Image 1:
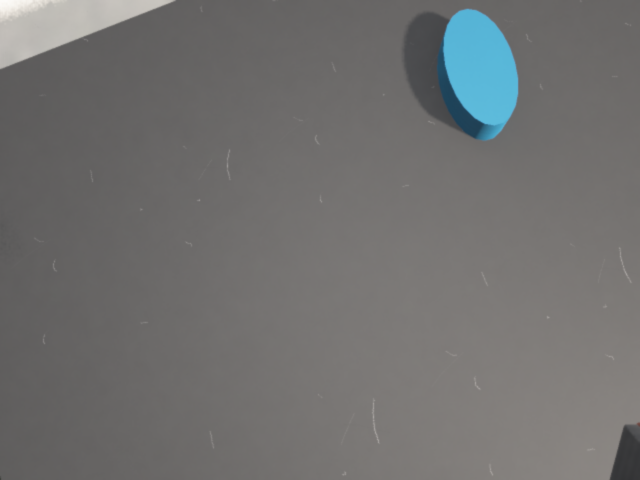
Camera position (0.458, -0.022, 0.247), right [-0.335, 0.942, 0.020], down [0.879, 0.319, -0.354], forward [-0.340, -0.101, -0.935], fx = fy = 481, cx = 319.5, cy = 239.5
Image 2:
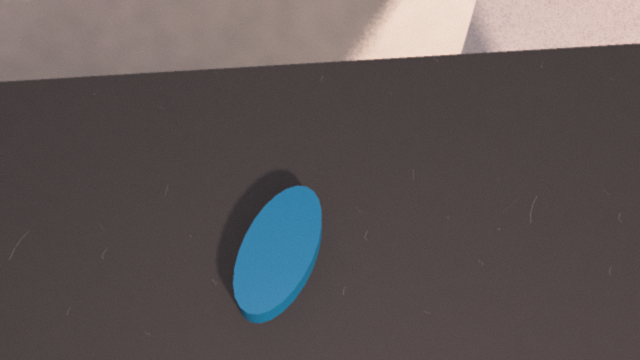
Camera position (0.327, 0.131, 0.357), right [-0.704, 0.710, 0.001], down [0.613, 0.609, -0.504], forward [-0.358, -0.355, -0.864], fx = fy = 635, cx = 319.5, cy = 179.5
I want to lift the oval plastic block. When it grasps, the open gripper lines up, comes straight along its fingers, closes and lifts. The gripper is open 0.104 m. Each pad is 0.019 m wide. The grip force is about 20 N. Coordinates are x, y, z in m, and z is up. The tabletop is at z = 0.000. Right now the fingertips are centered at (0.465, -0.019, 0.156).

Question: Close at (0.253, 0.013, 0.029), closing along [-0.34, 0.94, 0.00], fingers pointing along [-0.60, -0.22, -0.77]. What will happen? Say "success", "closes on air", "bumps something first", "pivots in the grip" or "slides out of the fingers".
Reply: closes on air
